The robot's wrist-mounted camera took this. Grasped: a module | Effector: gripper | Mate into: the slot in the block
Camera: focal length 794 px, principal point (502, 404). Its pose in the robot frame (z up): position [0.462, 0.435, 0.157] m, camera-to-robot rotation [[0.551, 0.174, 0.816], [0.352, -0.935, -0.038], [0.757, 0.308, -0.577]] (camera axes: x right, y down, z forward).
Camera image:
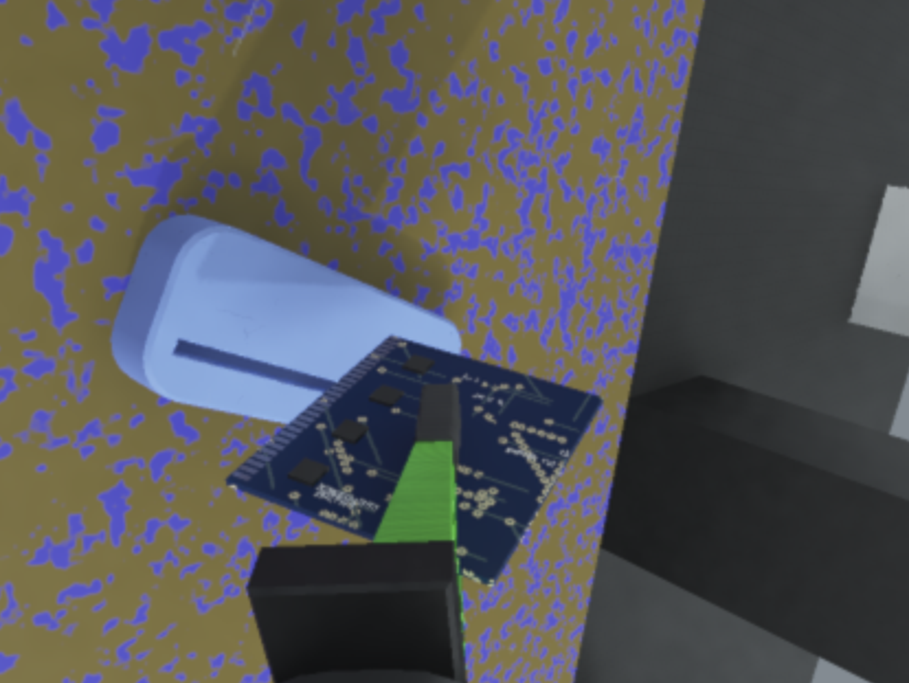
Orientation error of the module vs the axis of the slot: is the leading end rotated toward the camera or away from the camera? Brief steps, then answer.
If it were straight, the module would be seen about 43° from end-on
It's seen about 61° from end-on
Its rear end leans 61 - 43 = 18° away from the camera, so its leading end points toward the camera
Answer: toward
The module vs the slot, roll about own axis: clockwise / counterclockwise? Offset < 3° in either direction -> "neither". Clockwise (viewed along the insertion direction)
counterclockwise
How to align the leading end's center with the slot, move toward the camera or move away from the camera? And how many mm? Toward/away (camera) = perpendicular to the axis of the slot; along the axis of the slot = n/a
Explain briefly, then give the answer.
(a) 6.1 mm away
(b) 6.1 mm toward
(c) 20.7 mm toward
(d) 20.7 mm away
Leading end at (318, 399), slot at (293, 377)
Gap along the axis ≈ 17.3 mm
Pushed straight in, it lands at (270, 376)
Its miss has a component of 21.5 px toward the camera
Scale that way ≈ 3.51 px/mm
Offset = 21.5 / 3.51 = 6.1 mm
Answer: a
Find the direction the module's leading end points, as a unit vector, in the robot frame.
[-0.32, -0.07, -0.95]
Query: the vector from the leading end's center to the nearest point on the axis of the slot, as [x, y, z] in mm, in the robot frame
[6.4, 1.0, 0.0]
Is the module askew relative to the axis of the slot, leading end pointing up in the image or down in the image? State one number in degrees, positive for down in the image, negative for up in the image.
7
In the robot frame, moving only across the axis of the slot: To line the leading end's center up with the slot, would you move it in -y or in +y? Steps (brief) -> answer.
Move down in the image ≈ -2.0 mm, along [-0.16, -0.99, 0.00]
Move away from the camera ≈ 6.1 mm, along [0.99, -0.16, 0.00]
y: -2.0 × -0.99 + 6.1 × -0.16 = 1.0 mm
Answer: +y
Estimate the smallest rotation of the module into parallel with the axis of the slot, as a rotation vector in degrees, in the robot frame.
[4, -18, 0]
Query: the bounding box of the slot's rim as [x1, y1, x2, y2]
[173, 338, 384, 406]
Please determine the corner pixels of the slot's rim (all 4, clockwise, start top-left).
(178, 338), (384, 395), (380, 406), (173, 354)
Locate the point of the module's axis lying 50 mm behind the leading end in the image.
(539, 472)
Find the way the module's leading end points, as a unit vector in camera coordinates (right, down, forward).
[-0.91, -0.28, 0.29]
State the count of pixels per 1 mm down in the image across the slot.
4.4
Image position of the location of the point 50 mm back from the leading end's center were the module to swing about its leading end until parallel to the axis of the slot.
(497, 487)
